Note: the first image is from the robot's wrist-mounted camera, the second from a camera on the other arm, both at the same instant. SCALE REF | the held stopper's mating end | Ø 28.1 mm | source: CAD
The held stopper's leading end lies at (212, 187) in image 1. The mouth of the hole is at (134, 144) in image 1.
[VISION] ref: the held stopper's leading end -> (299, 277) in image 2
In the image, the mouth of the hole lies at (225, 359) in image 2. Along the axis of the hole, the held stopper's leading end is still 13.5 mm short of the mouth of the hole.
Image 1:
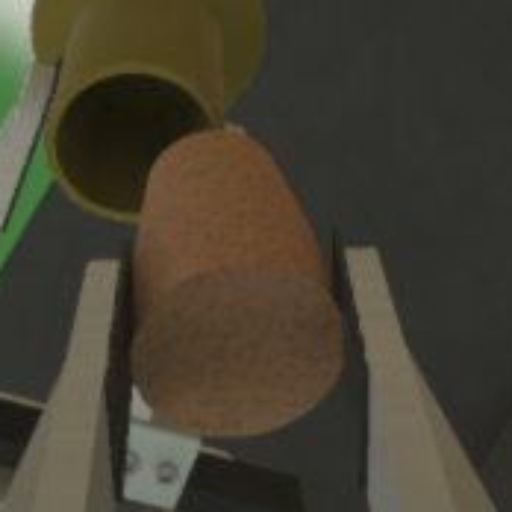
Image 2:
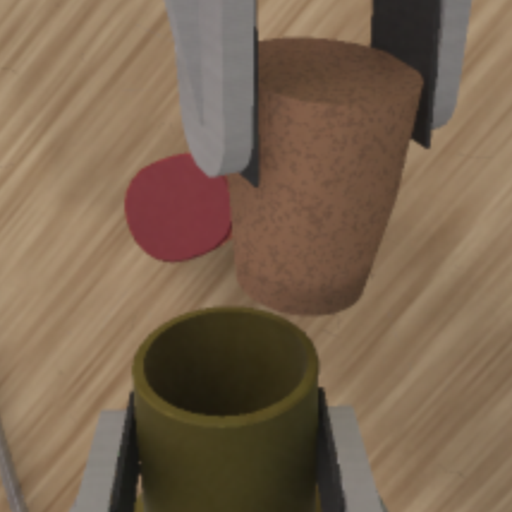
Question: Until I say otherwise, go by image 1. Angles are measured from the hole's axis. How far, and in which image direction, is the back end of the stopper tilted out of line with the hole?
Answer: 5° to the right

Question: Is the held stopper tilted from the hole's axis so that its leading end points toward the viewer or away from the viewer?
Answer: Toward

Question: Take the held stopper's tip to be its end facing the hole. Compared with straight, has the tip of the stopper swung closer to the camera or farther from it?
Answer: closer
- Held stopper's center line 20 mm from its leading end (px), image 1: (225, 264)
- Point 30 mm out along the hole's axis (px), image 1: (122, 244)
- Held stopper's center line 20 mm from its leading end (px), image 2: (313, 174)
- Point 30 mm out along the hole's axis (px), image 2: (220, 207)
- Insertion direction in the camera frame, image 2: [0.01, 0.91, 0.41]
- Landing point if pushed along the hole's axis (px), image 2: (299, 340)
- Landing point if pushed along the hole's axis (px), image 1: (212, 146)

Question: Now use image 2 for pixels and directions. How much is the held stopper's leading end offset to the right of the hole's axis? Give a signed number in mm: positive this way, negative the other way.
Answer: 13.1

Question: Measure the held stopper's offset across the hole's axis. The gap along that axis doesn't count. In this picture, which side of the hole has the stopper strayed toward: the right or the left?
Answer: It has strayed toward the right.
